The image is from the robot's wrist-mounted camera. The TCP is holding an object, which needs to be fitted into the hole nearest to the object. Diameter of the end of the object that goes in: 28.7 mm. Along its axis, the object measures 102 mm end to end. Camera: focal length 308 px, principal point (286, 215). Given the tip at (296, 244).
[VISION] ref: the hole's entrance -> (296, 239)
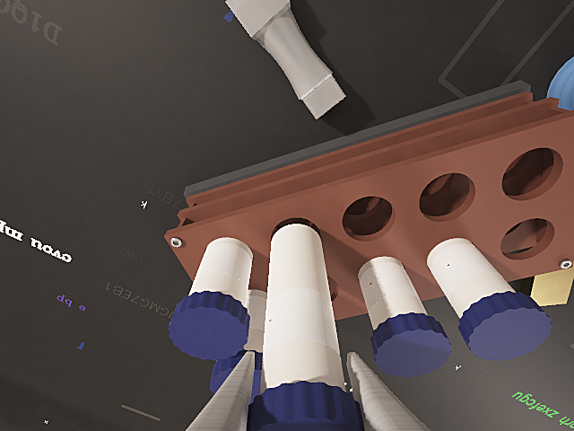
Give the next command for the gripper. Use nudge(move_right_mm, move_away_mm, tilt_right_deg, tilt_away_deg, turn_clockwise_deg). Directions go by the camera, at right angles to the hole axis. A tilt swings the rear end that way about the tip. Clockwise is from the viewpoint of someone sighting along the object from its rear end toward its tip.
nudge(0.0, 0.0, 0, 0, 0)
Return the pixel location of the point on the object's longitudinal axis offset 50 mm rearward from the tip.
(299, 311)
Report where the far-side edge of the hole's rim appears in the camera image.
(297, 259)
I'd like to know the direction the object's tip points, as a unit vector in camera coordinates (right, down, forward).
[0.00, -0.50, 0.86]
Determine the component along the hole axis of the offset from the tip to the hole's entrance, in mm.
4.9 mm
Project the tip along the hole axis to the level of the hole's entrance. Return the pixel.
(296, 239)
